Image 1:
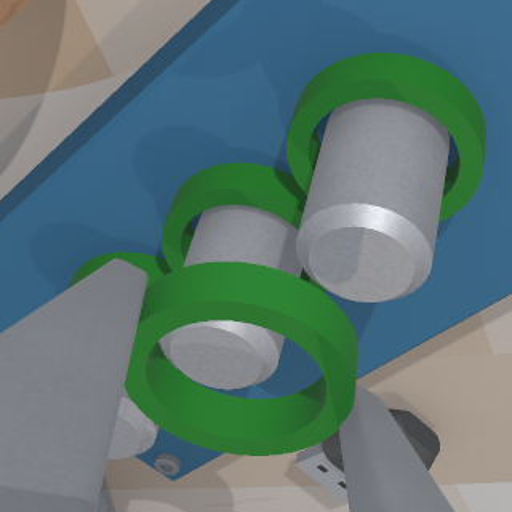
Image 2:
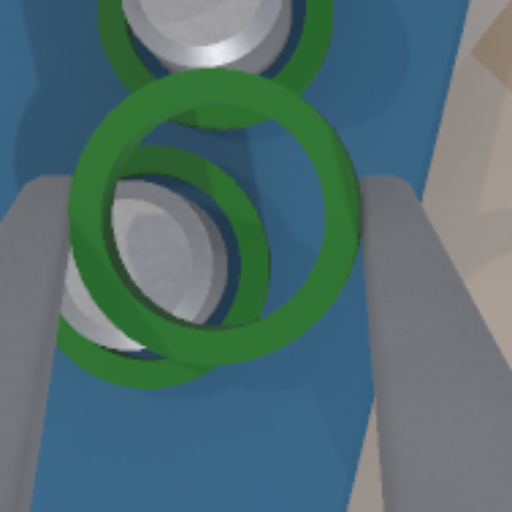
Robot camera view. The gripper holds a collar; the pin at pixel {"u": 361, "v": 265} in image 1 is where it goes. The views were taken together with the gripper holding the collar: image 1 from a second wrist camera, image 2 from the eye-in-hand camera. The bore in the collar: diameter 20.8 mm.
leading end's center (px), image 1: (243, 342)
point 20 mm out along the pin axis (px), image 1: (335, 389)
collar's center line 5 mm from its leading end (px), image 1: (237, 374)
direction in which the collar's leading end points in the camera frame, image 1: [0.15, -0.67, 0.73]
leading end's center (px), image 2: (220, 214)
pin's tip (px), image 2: (127, 264)
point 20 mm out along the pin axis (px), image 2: (103, 262)
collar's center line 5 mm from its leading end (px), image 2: (214, 215)
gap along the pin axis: 15.7 mm
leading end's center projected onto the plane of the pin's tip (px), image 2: (231, 219)
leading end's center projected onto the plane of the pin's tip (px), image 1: (270, 248)
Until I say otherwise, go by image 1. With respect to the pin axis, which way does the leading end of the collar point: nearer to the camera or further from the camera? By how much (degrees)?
further, 1 deg
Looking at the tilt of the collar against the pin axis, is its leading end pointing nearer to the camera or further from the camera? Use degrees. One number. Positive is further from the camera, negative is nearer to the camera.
1
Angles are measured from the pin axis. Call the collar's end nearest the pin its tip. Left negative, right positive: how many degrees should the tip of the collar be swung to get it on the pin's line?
4°
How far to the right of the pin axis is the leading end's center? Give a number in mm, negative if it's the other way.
-11.5
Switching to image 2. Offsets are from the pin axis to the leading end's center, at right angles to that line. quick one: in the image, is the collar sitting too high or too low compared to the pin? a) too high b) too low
a
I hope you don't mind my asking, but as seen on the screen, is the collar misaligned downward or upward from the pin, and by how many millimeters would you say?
Upward, 4.5 mm
